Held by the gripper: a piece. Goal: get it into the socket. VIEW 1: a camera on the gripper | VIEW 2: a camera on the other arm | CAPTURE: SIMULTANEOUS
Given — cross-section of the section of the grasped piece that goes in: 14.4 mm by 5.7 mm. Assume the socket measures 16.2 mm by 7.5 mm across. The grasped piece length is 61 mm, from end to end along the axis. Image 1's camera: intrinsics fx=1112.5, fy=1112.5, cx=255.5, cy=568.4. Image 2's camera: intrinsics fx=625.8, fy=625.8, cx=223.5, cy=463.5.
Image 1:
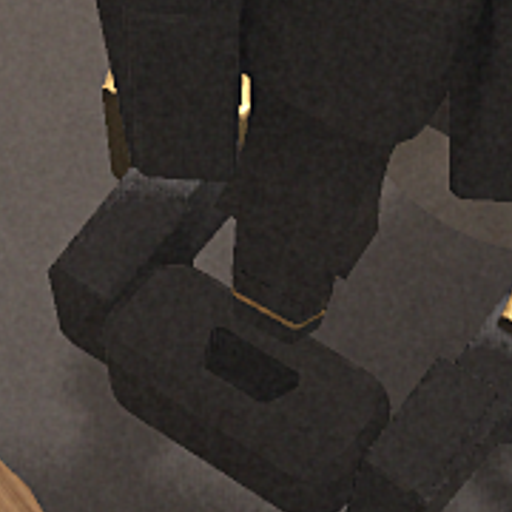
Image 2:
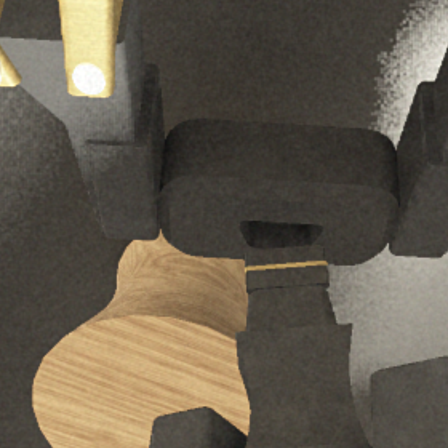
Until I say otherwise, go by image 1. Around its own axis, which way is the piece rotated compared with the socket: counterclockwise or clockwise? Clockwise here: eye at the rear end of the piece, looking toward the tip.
Counterclockwise

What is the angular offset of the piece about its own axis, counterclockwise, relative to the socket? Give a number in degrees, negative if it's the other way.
5.8

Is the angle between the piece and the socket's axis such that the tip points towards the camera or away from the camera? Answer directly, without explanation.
Towards

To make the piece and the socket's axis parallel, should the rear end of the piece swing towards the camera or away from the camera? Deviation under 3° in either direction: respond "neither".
Towards

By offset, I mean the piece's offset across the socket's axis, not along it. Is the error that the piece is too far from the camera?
Yes

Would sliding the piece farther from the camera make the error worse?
Yes

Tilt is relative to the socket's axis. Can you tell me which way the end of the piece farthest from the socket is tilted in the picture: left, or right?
Right

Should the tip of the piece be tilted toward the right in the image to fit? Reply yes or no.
yes
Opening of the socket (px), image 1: (246, 367)
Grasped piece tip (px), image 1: (267, 316)
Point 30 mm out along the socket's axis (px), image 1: (252, 239)
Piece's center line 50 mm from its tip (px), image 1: (356, 18)
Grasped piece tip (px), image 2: (283, 259)
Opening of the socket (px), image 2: (279, 236)
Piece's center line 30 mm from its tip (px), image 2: (298, 395)
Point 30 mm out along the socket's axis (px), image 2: (276, 372)
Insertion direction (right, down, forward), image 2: [0.05, -0.93, 0.35]
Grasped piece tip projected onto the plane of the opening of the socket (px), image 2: (284, 221)
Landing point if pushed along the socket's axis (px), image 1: (265, 349)

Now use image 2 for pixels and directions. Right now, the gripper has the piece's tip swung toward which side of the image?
Left

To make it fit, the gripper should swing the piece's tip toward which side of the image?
Right
